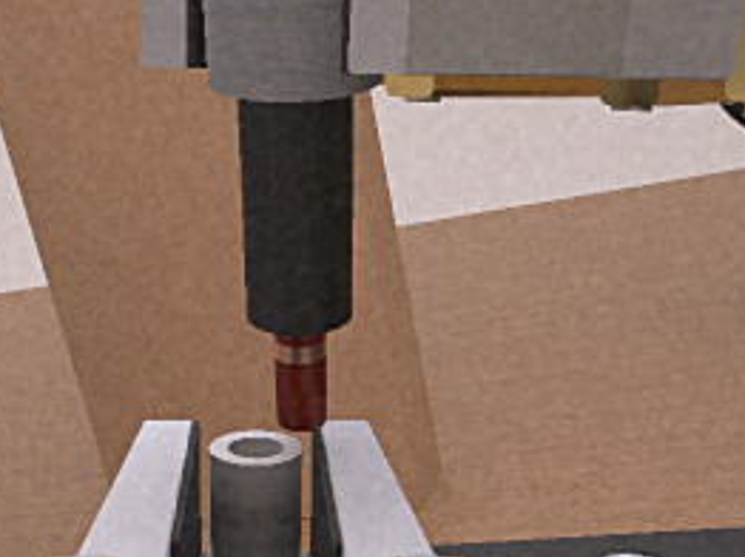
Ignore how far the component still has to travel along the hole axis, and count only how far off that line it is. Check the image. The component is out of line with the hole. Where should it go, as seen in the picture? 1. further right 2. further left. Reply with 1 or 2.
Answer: 2
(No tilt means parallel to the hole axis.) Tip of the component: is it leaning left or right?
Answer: Right.
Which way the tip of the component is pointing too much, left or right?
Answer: It points too much to the right.
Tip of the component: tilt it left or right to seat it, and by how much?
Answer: Left by 2°
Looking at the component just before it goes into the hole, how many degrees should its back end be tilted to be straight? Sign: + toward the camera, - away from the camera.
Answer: -7°
